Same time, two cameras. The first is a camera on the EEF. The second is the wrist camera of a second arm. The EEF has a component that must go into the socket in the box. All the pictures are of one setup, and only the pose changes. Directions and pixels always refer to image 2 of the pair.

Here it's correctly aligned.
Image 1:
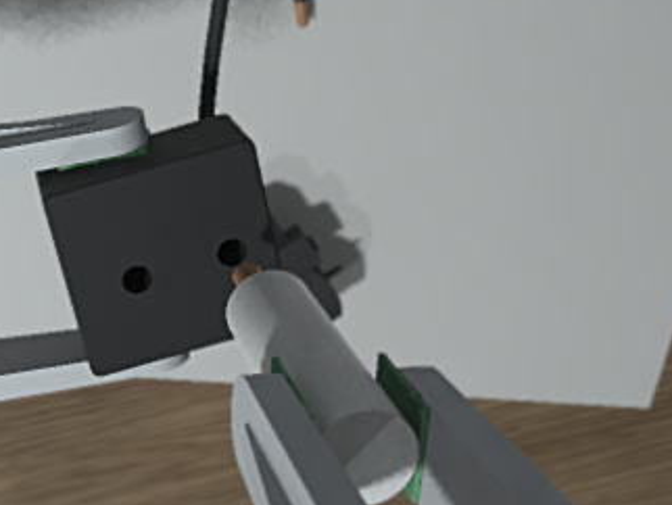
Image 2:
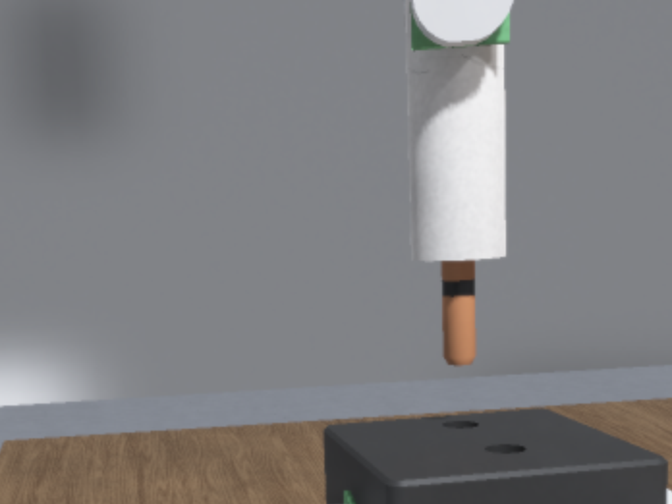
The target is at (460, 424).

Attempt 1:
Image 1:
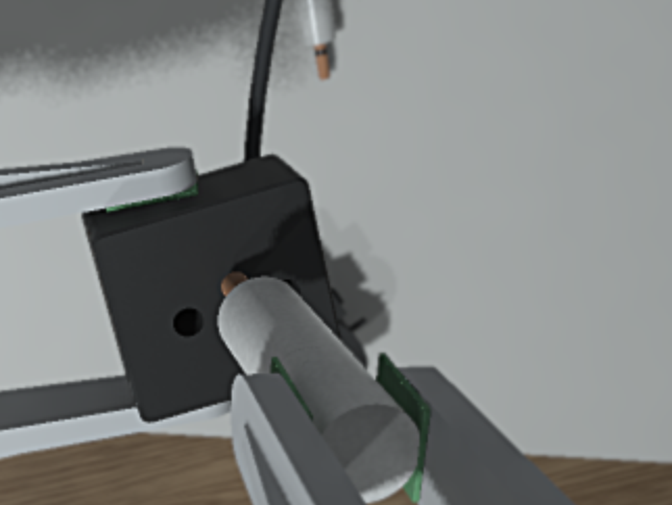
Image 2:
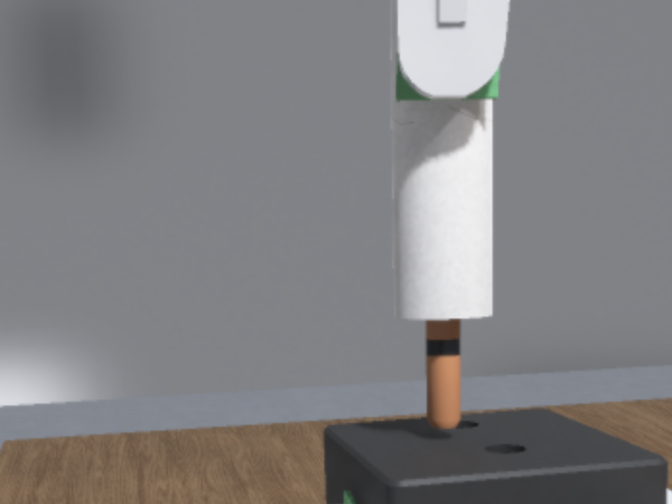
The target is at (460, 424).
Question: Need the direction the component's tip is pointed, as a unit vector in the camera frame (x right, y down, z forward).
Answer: [0.04, 0.99, 0.14]

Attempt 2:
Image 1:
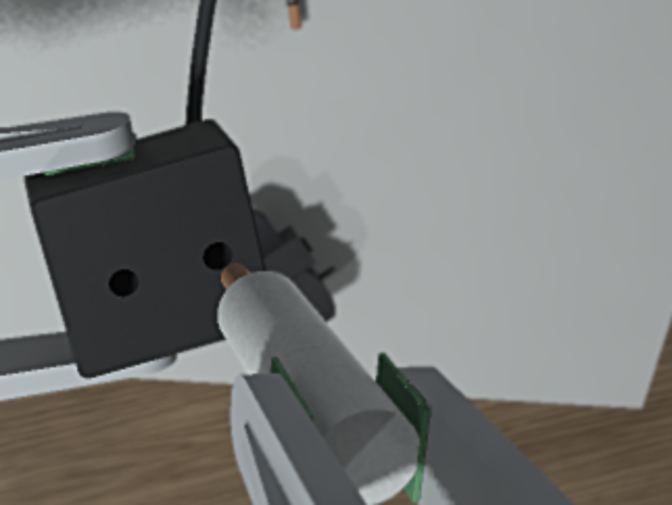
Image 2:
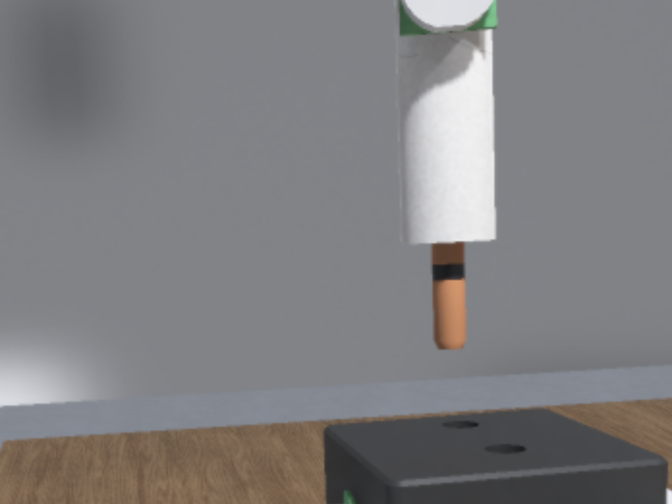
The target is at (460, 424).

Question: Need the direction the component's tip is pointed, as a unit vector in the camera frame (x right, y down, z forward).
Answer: [0.05, 0.99, 0.13]

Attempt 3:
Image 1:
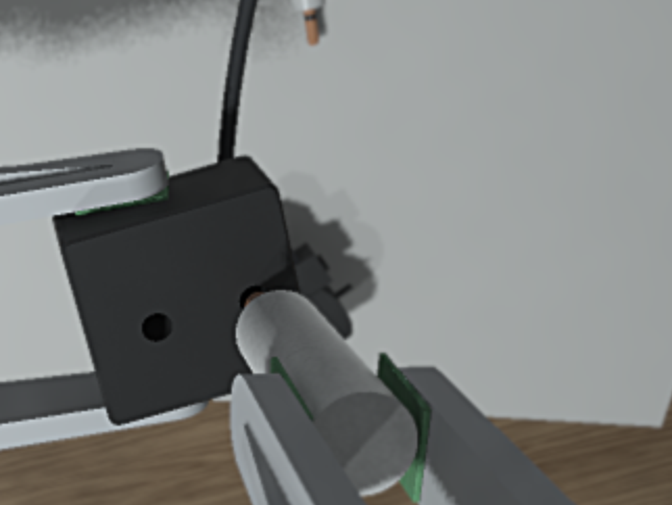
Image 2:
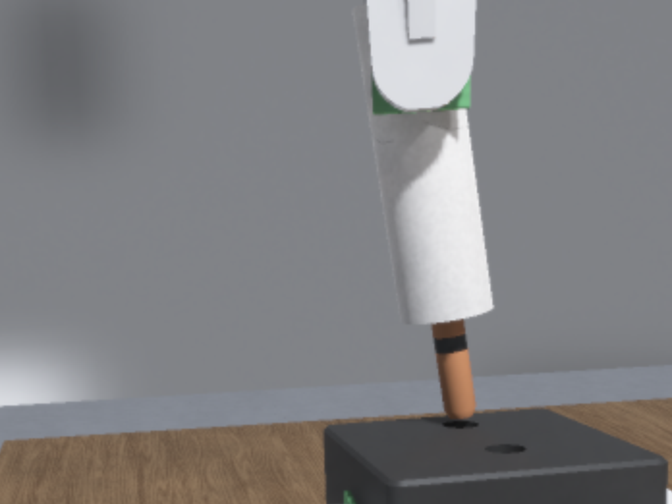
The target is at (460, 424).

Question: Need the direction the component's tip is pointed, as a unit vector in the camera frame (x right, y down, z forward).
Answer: [0.19, 0.96, 0.20]
